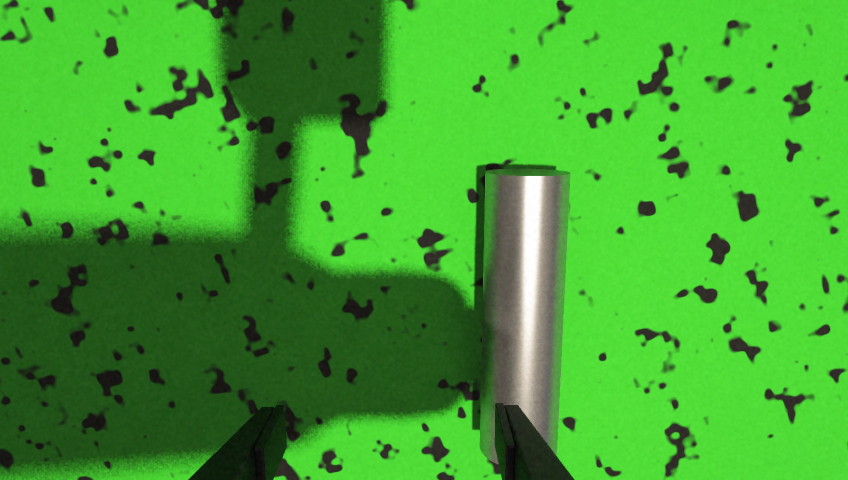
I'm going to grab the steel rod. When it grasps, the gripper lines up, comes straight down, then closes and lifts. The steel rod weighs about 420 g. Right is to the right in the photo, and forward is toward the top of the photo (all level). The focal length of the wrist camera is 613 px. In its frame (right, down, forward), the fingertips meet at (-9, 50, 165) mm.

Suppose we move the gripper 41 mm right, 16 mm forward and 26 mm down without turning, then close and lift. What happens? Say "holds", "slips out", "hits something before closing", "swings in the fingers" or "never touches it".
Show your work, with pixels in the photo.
Open fingertips: (438, 334) and (622, 332)
Their height above the table: 31 mm
Way in: clear.
Between the pads: nothing. They close 4 mm short of it.
Answer: never touches it
